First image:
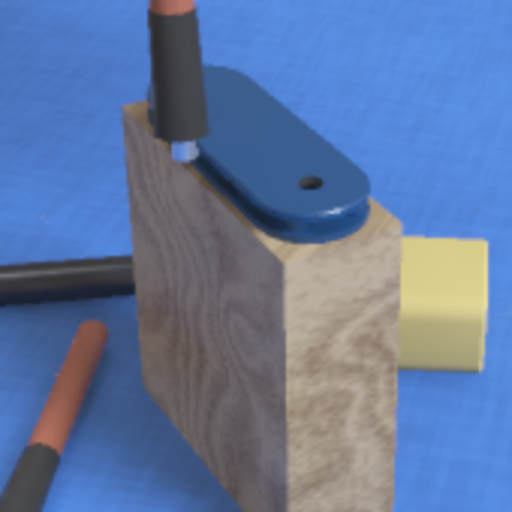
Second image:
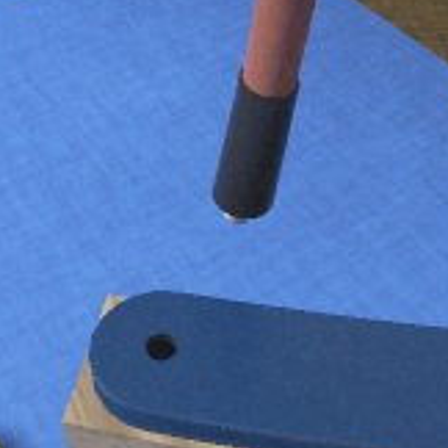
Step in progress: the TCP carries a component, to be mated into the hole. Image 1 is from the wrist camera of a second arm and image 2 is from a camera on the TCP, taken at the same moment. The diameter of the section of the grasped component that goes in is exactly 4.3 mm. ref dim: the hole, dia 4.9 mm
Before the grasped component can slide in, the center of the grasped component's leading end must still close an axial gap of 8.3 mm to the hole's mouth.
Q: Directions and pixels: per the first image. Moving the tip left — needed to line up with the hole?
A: No
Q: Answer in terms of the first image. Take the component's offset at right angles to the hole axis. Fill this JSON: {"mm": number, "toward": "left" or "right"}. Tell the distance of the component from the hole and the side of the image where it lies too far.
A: {"mm": 22.3, "toward": "left"}
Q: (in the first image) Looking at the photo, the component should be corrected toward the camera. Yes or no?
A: No
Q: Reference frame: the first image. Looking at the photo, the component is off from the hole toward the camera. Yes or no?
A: Yes
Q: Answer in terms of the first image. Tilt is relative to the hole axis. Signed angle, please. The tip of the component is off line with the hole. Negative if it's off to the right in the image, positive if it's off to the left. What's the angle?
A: -1.8°
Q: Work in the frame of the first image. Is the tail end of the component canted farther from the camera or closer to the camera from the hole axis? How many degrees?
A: Farther, 6.5 deg
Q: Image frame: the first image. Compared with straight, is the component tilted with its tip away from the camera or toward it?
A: It's tilted with its tip toward the camera.
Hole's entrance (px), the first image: [310, 183]
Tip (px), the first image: [184, 156]
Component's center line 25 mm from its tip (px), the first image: [173, 23]
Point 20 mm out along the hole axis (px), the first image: [310, 88]
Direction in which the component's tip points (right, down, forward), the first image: [-0.03, 0.92, 0.38]
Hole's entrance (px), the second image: [161, 347]
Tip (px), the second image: [238, 214]
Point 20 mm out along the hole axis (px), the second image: [159, 263]
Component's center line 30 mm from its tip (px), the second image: [272, 66]
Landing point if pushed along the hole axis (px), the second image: [235, 248]
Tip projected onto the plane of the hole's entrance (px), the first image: [186, 196]
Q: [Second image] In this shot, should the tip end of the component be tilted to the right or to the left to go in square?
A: It should be tilted to the right.
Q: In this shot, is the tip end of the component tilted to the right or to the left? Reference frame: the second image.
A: It's tilted to the left.
